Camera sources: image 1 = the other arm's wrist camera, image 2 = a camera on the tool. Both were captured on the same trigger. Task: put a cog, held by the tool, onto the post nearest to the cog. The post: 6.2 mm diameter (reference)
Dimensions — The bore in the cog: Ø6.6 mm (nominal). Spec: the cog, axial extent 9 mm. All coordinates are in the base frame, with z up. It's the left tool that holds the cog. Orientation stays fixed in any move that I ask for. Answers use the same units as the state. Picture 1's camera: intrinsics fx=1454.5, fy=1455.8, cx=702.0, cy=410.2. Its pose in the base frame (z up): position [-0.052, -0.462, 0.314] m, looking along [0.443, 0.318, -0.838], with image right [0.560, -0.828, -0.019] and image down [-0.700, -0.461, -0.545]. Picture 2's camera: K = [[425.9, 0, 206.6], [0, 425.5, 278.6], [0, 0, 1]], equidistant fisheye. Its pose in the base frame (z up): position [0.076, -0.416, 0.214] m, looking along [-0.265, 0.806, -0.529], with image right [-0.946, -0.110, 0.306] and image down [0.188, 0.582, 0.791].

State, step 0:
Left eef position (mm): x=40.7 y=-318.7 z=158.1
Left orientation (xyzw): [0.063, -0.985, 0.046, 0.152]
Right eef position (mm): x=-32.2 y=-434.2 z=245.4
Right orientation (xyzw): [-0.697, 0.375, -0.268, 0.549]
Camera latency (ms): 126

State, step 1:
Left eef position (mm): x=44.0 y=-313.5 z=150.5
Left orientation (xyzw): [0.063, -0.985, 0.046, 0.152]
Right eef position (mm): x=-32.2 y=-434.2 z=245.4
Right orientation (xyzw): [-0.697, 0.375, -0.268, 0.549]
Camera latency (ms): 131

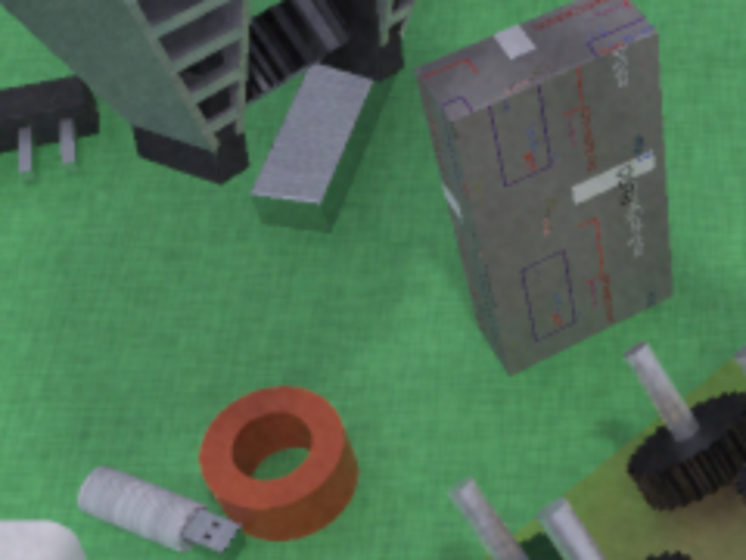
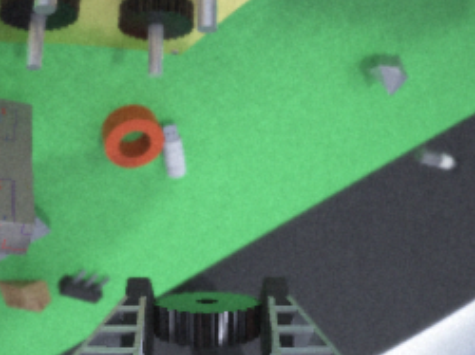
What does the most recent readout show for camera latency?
131 ms
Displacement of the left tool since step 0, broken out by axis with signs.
x=3.3 y=5.2 z=-7.6
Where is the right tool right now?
x=-32.2 y=-434.2 z=245.4
